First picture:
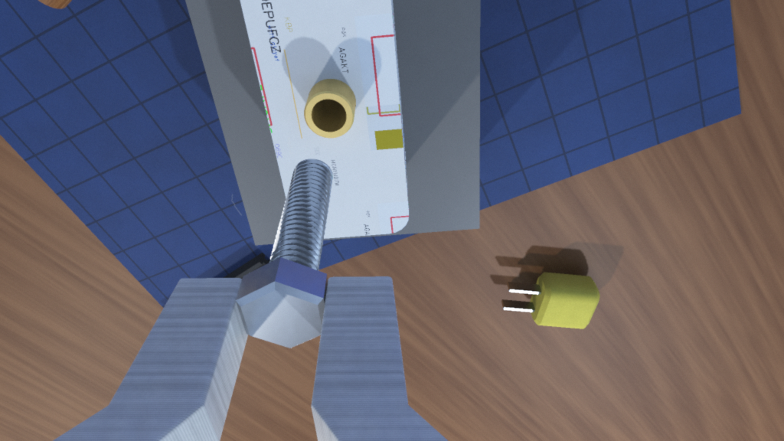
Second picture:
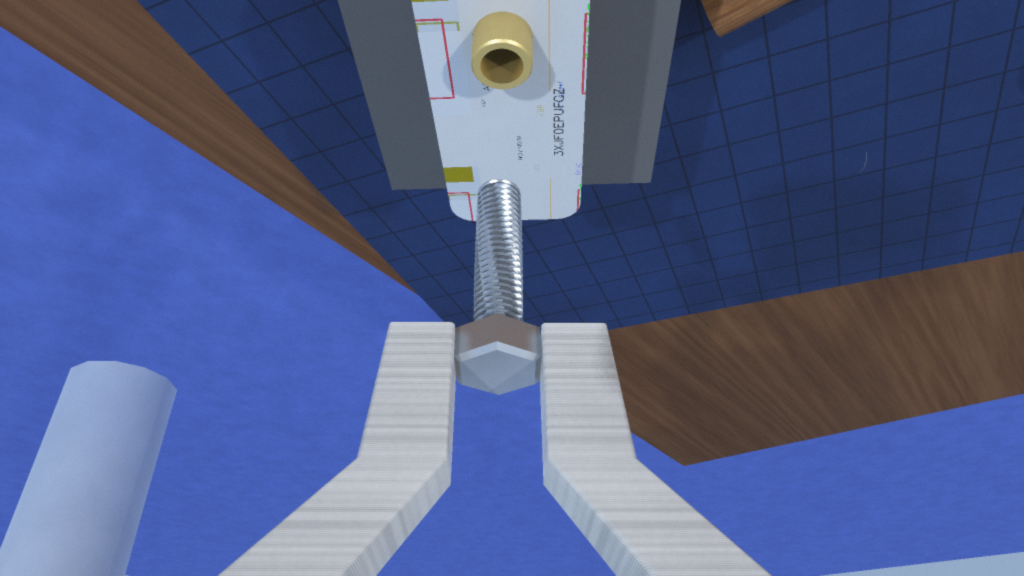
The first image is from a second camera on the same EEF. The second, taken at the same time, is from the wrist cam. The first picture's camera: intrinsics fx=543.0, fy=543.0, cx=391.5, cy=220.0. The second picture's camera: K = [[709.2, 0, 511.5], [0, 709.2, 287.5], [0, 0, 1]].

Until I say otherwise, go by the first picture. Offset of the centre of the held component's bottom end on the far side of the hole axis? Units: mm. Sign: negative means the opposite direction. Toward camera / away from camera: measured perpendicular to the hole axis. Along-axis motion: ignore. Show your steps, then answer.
The first picture: tip at (313, 174), hole at (328, 115)
The second picture: tip at (499, 194), hole at (501, 66)
Let g be the gap along the axis, d the offset away from the first picture's camera, and s the offset to the right in the first picture
s ≈ -0.5 mm
In the first picture it looks 11.8 mm out along the axis: 0.41 g + 0.91 d = 11.8
In the second picture it looks 21.7 mm out along the axis: 0.63 g - 0.74 d - 0.21 s = 21.7
Solving: g = 32.4 mm, d = -1.6 mm
So: -1.6

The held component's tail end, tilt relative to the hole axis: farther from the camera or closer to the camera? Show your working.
Tip at (313, 174)
30 mm back along its center line: (290, 284)
If it were straight, that would be at (290, 272)
The difference has a component of 12.6 px farther from the camera
At about 4.98 px/mm, that's 12.6 / 4.98 = 2.5 mm
Its tail end leans asin(2.5 / 30) = 5° that way, so its tip points closer to the camera
So: Farther
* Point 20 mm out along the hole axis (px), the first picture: (320, 152)
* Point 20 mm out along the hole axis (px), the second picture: (500, 137)
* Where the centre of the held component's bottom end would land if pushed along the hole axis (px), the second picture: (502, 72)
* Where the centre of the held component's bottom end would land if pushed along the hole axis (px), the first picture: (328, 110)
